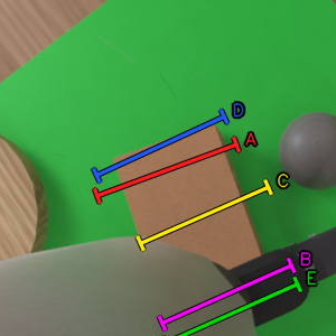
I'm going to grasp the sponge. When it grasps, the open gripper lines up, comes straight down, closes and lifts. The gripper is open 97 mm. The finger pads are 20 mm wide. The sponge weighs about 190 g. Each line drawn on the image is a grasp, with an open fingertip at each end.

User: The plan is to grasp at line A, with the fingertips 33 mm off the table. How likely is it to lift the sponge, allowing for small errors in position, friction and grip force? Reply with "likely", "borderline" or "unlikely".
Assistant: unlikely
